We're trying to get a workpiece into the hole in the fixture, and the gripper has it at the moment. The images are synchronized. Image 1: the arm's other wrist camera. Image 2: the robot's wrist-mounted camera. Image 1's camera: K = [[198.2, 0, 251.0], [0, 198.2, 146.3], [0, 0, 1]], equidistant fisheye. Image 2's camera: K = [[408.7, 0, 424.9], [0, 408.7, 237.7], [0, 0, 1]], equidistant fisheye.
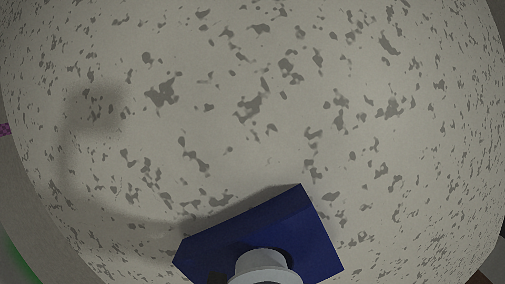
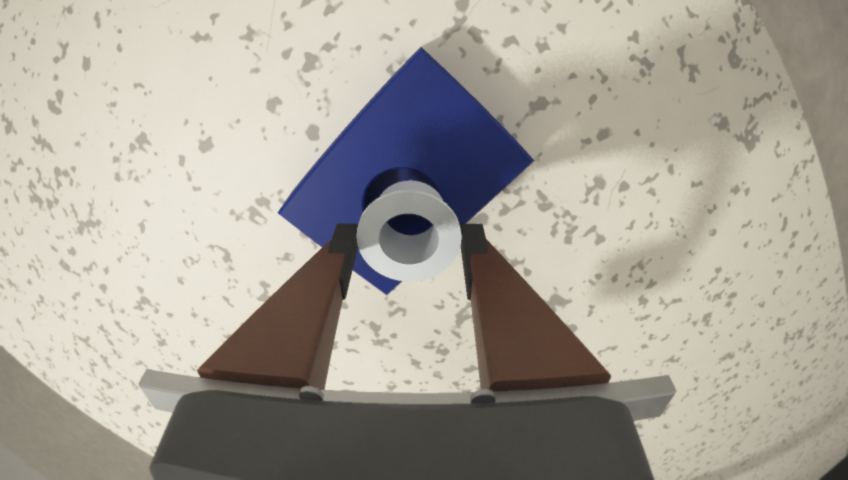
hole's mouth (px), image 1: (265, 266)
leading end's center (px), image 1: (260, 267)
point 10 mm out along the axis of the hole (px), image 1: (266, 280)
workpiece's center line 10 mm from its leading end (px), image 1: (262, 280)
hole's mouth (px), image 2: (401, 205)
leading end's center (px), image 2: (410, 212)
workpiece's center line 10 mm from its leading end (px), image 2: (409, 225)
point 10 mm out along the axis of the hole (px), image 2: (401, 216)
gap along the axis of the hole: 2.8 mm
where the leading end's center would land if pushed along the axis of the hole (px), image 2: (410, 209)
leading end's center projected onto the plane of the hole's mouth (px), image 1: (260, 263)
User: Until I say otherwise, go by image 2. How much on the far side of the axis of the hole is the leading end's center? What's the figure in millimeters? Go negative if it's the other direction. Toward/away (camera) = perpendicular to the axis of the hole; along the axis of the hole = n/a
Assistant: 1.7
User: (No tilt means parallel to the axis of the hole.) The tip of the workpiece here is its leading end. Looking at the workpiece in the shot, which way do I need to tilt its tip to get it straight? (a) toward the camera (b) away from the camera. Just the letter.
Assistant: b
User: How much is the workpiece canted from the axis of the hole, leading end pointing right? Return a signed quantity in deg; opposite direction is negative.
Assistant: 1
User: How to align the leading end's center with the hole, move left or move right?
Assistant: left
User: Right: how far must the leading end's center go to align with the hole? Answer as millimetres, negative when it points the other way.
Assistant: -3.6
